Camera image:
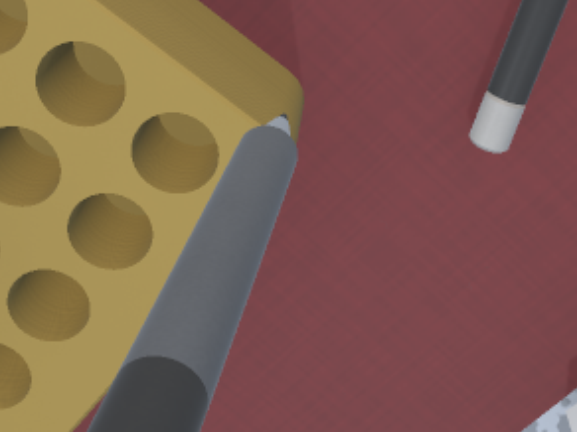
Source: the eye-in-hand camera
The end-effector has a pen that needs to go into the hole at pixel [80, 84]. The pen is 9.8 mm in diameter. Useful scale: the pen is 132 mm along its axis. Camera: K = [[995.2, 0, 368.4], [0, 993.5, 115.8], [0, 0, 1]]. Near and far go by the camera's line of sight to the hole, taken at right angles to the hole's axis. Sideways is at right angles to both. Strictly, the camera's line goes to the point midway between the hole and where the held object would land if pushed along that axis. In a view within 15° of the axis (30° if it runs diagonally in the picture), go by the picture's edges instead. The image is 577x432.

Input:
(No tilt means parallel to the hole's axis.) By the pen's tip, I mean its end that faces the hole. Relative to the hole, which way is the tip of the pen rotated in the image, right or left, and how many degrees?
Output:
Right, 3 degrees
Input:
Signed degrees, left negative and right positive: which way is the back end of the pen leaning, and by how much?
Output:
-3°
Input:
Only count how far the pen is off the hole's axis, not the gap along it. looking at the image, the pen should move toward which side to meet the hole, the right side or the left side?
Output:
the left side
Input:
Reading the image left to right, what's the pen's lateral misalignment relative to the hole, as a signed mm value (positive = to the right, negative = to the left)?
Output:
+35.4 mm
